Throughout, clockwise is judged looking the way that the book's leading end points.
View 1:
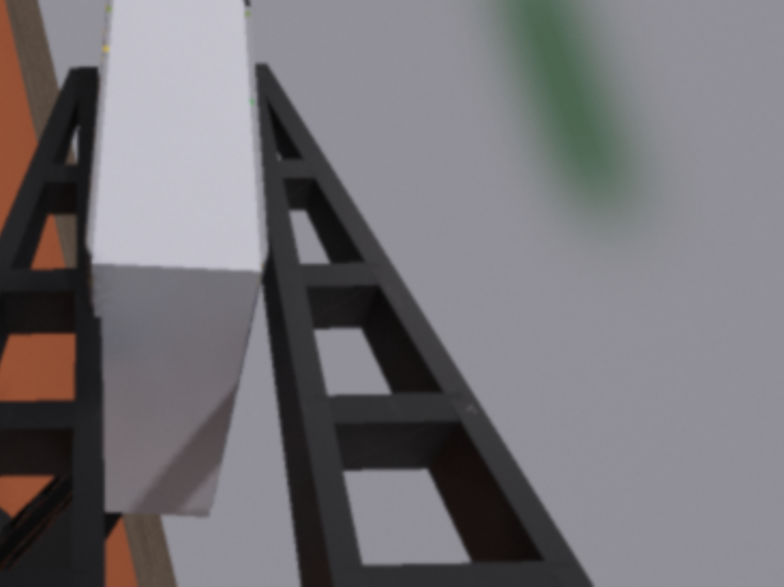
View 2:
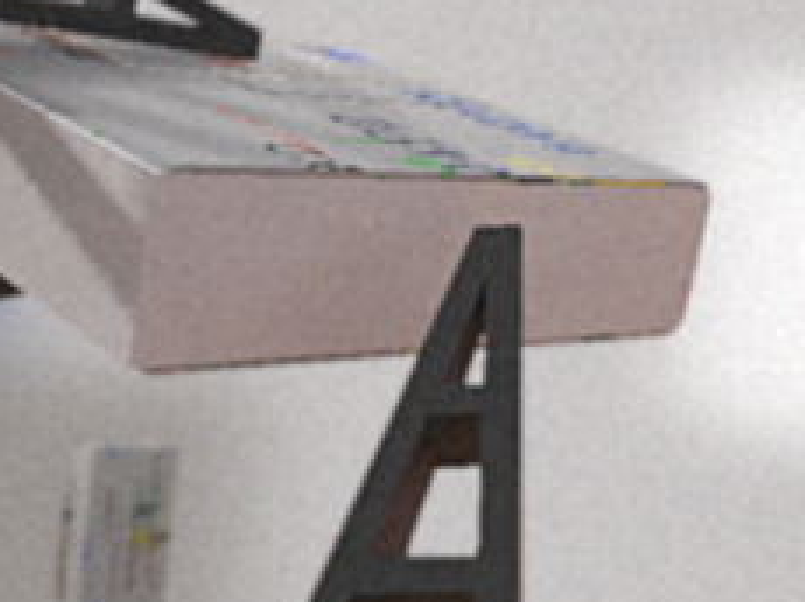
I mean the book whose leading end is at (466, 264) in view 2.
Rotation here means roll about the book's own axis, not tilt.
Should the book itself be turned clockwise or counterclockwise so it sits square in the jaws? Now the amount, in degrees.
Counterclockwise, 4 deg
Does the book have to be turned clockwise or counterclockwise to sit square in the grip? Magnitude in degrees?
Counterclockwise, 4 deg
